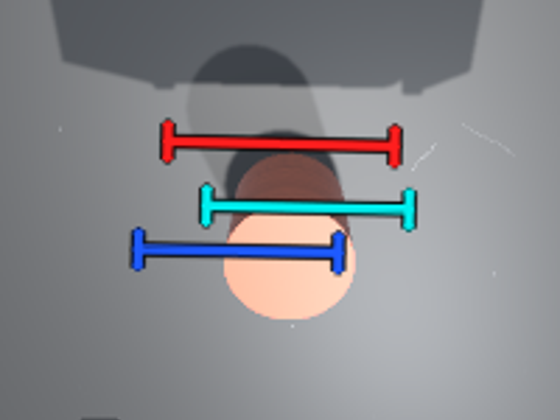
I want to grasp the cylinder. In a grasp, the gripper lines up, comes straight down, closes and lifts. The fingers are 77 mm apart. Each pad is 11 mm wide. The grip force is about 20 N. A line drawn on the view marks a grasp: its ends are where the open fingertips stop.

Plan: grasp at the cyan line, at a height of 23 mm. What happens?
It's held firmly, and lifts cleanly.
